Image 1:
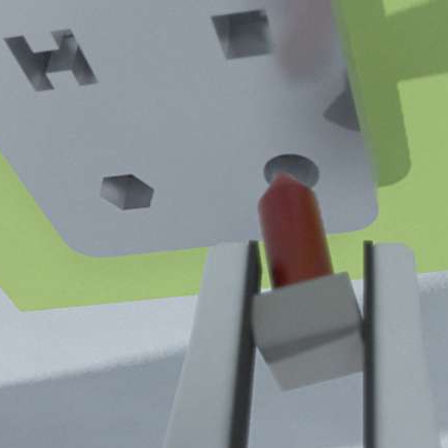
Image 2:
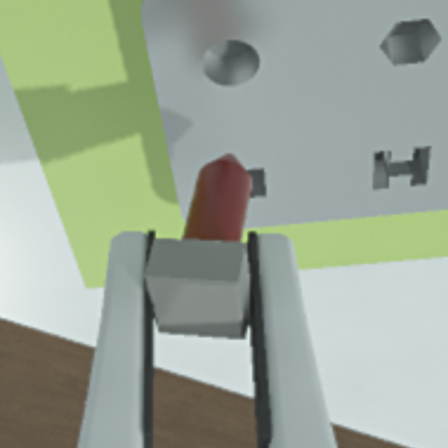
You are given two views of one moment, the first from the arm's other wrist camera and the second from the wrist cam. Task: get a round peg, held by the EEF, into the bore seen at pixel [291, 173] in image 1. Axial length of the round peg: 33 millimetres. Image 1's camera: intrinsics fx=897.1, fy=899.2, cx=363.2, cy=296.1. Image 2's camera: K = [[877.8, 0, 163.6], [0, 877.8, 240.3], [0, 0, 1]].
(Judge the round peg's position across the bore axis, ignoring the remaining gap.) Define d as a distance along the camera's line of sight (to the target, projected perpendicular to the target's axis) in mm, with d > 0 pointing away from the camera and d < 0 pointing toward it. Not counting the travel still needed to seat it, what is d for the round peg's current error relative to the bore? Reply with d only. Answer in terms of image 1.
-11.0
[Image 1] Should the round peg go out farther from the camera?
Yes
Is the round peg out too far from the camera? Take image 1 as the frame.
No
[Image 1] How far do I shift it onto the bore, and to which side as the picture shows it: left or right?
1.4 mm to the right
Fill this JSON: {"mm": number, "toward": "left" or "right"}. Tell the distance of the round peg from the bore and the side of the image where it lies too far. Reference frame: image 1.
{"mm": 1.4, "toward": "left"}
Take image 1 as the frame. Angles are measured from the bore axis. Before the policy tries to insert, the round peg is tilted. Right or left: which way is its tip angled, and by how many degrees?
Left, 11.3 degrees
